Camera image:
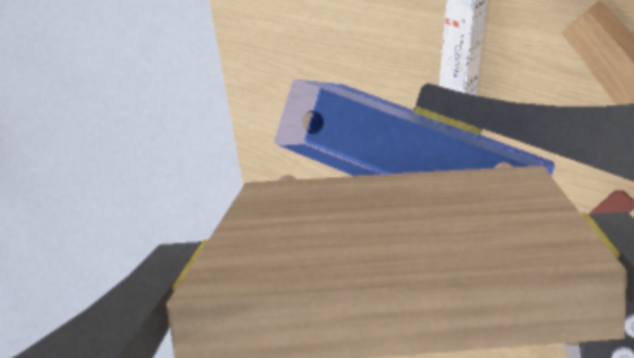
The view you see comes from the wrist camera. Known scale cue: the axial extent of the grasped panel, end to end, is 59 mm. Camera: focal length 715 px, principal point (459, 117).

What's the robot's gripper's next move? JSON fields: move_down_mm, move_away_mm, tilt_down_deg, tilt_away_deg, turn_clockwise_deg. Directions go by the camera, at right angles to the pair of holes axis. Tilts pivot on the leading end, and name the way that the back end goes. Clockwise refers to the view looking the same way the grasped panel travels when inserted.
{"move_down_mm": -4.5, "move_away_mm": 2.2, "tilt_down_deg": -16, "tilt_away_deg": 20, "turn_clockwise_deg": 20}

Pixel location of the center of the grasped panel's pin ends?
(397, 178)

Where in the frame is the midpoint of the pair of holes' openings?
(398, 155)

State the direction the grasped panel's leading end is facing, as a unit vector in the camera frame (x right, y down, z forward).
[-0.10, -0.21, 0.97]

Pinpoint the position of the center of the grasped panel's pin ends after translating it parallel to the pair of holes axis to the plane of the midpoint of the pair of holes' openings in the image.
(412, 175)

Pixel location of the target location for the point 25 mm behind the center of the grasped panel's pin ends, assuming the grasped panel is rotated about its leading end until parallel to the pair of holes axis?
(341, 191)
